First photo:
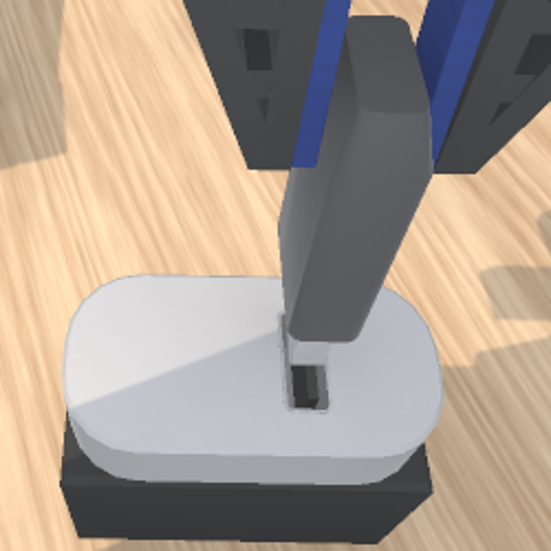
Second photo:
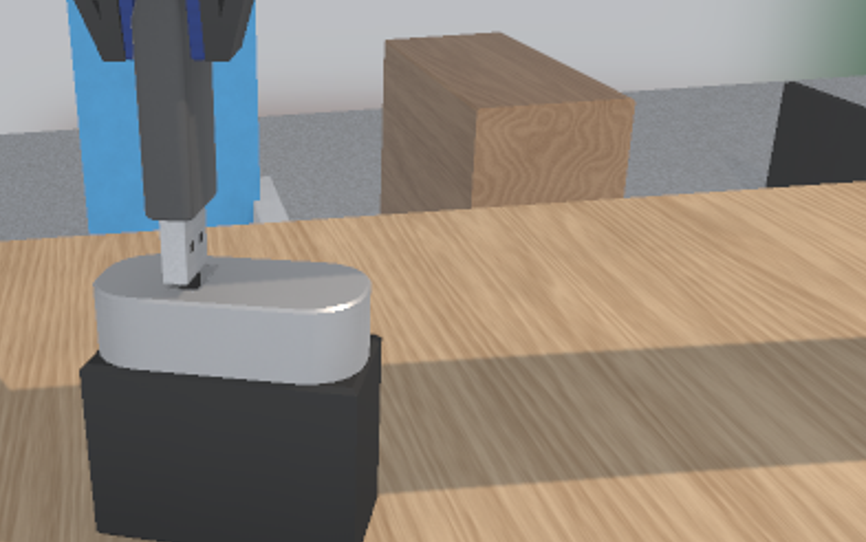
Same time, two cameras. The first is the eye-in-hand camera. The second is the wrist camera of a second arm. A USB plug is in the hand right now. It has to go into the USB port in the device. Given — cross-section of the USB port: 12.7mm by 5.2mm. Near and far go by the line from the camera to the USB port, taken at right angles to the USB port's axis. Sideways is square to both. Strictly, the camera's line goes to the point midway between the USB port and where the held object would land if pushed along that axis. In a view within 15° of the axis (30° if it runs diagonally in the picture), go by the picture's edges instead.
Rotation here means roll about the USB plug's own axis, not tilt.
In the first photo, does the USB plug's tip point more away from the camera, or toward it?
Away
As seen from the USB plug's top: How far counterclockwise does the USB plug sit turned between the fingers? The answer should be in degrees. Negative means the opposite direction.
0.0
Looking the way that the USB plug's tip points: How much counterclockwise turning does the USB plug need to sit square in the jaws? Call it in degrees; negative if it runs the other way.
0.0
